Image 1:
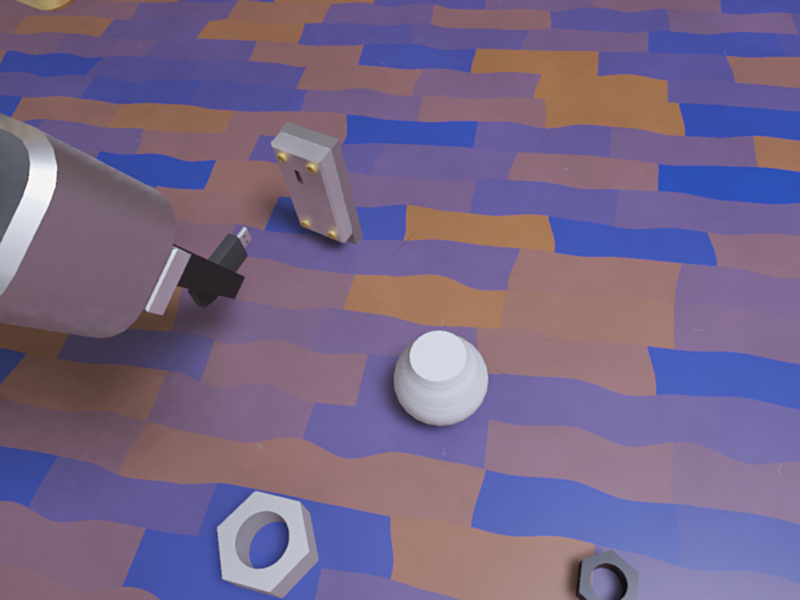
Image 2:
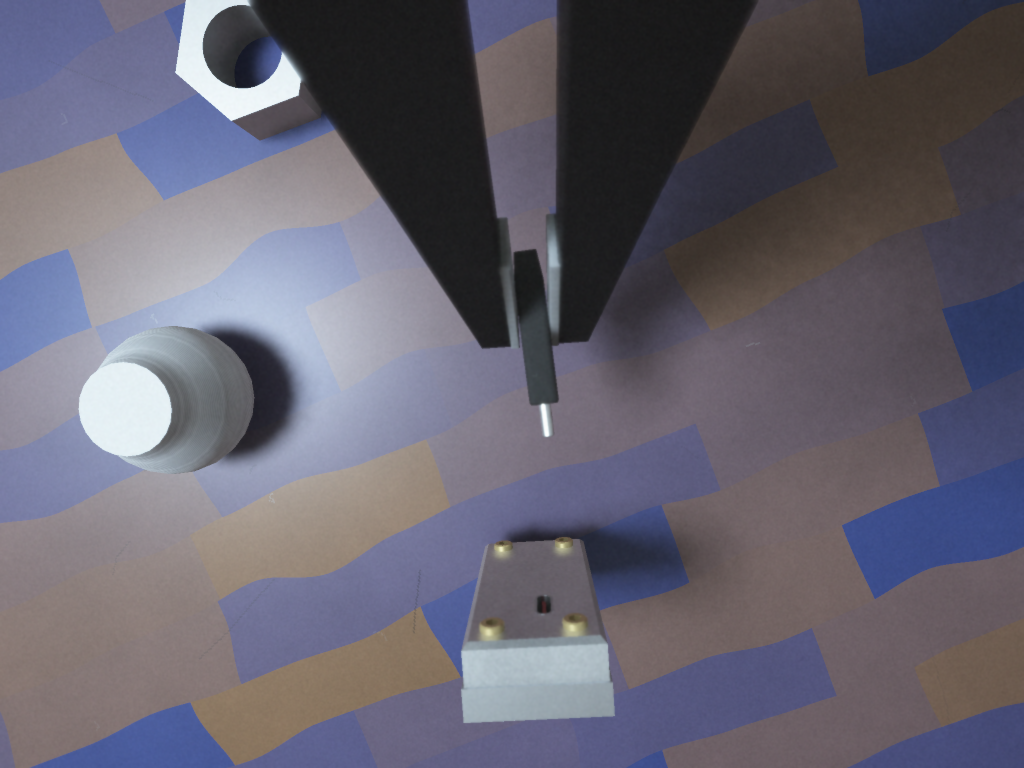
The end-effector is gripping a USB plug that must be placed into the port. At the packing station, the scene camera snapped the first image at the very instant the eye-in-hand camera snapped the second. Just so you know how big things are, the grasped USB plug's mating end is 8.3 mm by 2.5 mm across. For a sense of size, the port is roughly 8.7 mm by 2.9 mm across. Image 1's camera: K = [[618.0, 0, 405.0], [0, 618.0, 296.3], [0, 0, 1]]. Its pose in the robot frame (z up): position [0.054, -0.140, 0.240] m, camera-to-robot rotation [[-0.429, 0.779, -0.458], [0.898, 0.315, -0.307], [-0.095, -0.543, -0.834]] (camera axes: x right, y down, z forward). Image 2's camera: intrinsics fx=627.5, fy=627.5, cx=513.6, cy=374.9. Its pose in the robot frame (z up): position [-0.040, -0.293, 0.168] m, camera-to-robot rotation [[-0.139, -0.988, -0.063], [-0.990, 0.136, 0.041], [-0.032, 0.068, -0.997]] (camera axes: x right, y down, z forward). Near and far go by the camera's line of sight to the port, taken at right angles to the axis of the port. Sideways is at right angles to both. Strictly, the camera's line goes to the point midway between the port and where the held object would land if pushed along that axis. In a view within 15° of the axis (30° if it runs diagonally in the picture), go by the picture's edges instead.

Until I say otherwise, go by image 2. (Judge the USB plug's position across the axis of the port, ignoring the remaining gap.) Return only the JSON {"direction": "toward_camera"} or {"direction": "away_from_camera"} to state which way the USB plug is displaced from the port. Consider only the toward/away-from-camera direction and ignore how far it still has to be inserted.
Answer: {"direction": "away_from_camera"}

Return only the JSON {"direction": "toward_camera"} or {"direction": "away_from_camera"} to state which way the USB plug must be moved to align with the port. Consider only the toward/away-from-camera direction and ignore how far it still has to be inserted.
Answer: {"direction": "toward_camera"}

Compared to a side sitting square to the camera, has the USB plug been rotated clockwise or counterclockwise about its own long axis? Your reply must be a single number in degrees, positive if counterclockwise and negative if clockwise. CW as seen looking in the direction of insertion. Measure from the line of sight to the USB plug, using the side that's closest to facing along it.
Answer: 0

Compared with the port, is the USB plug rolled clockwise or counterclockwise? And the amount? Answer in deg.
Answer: 0°

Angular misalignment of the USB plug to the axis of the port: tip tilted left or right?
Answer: Right

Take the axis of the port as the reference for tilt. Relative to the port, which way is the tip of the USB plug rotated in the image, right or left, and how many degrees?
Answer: Right, 4 degrees
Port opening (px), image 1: (298, 176)
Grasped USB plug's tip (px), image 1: (247, 232)
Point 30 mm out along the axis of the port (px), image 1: (259, 223)
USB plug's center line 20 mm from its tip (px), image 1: (221, 267)
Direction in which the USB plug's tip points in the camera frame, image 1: [0.44, -0.77, 0.46]
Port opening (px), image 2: (543, 604)
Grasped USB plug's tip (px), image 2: (548, 433)
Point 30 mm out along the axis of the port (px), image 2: (534, 462)
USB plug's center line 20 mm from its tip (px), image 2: (536, 338)
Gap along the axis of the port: 35.5 mm
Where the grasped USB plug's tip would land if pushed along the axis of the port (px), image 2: (559, 599)
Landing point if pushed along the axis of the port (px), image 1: (294, 178)
